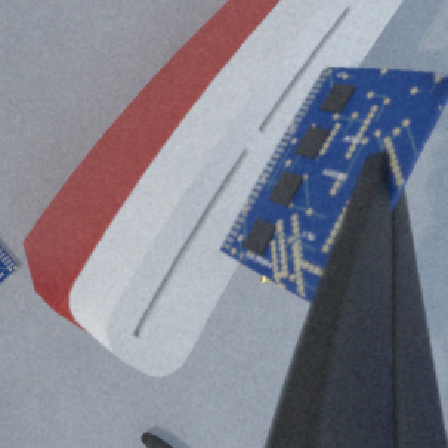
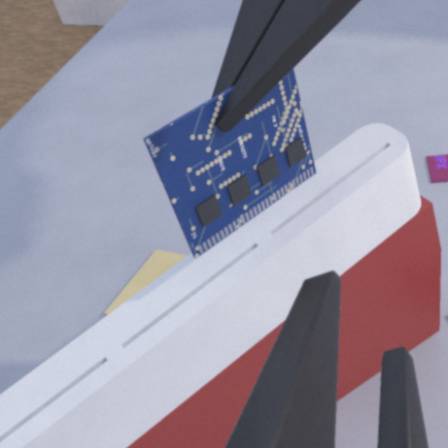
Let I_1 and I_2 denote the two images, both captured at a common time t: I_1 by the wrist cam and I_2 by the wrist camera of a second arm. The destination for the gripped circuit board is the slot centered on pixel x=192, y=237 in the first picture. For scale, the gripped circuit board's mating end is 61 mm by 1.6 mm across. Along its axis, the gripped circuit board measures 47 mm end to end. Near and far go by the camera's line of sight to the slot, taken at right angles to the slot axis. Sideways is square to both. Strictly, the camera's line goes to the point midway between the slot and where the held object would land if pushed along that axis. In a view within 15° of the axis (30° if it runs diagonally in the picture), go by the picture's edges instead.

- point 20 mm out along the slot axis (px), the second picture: (317, 147)
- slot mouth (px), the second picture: (331, 187)
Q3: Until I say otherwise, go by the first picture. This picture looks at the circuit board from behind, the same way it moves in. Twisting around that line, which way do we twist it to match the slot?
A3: Clockwise.
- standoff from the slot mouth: 9 mm
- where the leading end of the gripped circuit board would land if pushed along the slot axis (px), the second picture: (266, 230)
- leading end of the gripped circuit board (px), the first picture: (274, 154)
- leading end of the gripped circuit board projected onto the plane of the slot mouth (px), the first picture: (254, 154)
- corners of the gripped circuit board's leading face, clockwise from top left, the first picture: (323, 68), (326, 71), (224, 249), (220, 246)
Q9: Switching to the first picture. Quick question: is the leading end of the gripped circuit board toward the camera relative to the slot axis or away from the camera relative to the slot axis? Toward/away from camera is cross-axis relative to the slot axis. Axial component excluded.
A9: away
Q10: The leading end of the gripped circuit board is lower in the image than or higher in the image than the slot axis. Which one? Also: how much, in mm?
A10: 25 mm higher
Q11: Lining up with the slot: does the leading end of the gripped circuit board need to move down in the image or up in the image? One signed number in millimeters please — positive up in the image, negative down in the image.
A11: -25
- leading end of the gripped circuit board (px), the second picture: (258, 213)
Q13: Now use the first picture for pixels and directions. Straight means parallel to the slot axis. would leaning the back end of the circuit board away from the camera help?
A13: yes
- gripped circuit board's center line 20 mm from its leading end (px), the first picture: (319, 166)
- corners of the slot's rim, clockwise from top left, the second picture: (270, 231), (386, 143), (390, 145), (273, 234)
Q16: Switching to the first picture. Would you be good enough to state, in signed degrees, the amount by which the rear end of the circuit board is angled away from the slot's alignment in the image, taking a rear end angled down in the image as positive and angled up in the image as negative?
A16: +9°
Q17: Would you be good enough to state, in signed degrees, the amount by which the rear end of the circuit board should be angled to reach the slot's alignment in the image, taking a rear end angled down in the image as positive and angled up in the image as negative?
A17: -9°
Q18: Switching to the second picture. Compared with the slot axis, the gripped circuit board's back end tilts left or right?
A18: right
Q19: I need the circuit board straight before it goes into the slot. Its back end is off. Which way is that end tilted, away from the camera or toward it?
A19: Away from the camera.
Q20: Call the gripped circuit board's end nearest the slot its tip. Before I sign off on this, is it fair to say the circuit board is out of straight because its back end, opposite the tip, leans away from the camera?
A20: Yes
